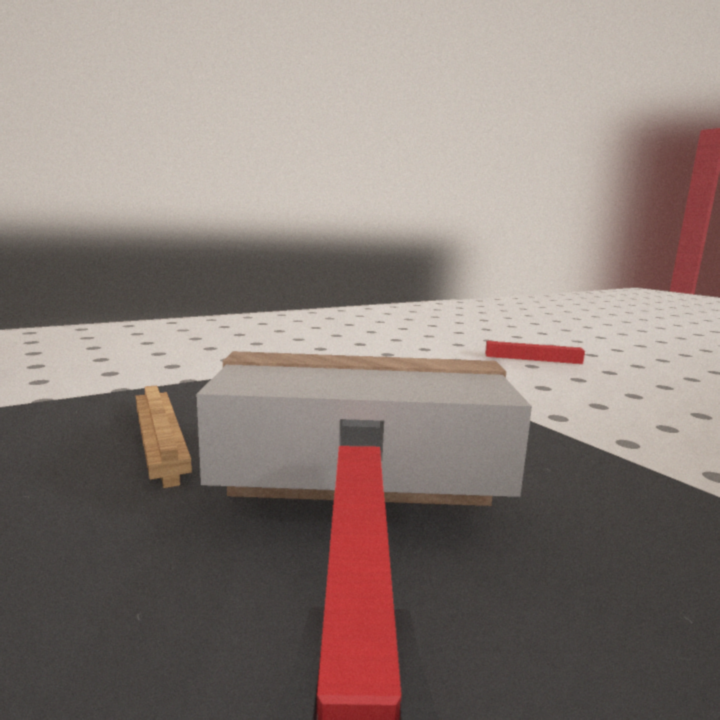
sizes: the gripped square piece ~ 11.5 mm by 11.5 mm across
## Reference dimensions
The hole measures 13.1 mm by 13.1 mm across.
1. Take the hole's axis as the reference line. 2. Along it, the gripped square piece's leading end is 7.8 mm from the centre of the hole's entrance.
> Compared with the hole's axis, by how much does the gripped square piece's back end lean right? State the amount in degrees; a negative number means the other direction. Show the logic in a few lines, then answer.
Leading end at [358, 463]
50 mm back along its center line: [358, 593]
If it were straight, that would be at [356, 584]
The difference has a component of 2.9 px right
At about 5.3 px/mm, that's 2.9 / 5.3 = 0.5 mm
Its back end leans asin(0.5 / 50) = 1° that way, so its leading end points left
Answer: 1

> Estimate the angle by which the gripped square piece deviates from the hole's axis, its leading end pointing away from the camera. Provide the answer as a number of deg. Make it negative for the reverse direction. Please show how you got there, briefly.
If it were straight, the gripped square piece would be seen about 26° from end-on
It's seen about 29° from end-on
Its back end leans 29 - 26 = 3° away from the camera, so its leading end points towards the camera
Answer: -3

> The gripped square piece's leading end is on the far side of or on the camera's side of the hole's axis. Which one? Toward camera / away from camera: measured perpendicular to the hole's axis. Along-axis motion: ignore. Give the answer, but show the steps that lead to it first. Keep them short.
Leading end at [358, 463], hole at [361, 440]
Gap along the axis ≈ 7.8 mm
Pushed straight in, it lands at [359, 451]
Its miss has a component of 11.3 px away from the camera
Scale that way ≈ 3.1 px/mm
Offset = 11.3 / 3.1 = 3.6 mm
Answer: far side

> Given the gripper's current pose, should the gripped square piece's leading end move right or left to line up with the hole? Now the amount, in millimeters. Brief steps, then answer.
Leading end at [358, 463], hole at [361, 440]
Gap along the axis ≈ 7.8 mm
Pushed straight in, it lands at [359, 451]
Its miss has a component of 1.8 px left
Scale that way ≈ 3.36 px/mm
Offset = 1.8 / 3.36 = 0.5 mm
Answer: 0.5 mm right
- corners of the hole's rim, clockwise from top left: [339, 419], [384, 420], [382, 461], [338, 459]
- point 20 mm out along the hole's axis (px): [360, 472]
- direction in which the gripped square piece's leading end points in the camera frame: [0.00, -0.29, 0.96]
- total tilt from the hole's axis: 2°
